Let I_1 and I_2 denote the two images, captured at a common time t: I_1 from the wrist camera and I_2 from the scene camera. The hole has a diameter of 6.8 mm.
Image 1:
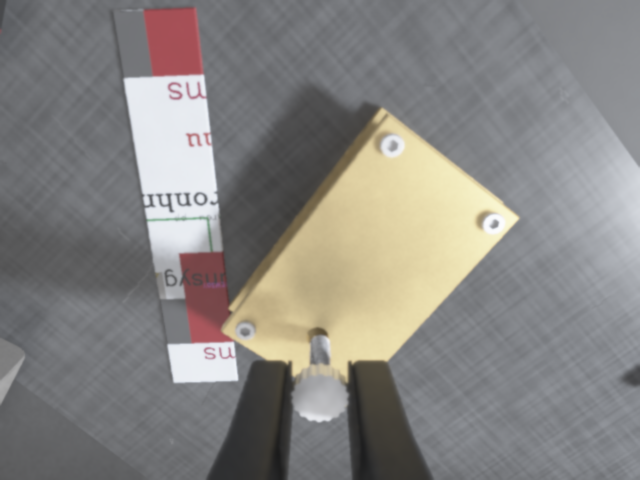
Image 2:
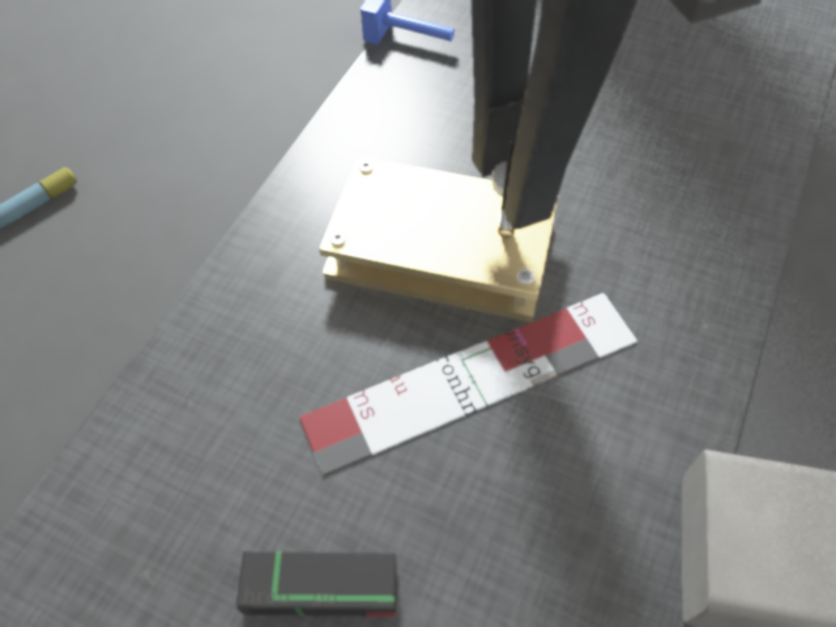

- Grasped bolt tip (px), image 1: [320, 343]
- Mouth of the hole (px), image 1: [317, 337]
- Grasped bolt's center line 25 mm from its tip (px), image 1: [320, 397]
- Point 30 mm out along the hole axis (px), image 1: [316, 401]
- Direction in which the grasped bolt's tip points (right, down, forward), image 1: [0.00, -0.35, 0.94]
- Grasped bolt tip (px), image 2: [506, 223]
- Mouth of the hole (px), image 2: [506, 231]
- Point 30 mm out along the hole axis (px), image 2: [514, 175]
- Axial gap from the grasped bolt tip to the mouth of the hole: 3.4 mm
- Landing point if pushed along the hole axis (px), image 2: [505, 229]
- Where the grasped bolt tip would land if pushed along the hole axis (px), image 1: [320, 337]
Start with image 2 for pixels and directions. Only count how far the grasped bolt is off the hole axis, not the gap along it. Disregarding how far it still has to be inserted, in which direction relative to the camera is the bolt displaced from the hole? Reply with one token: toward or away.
away
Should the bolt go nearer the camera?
Yes
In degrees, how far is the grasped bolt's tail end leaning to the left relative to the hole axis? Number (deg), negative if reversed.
0
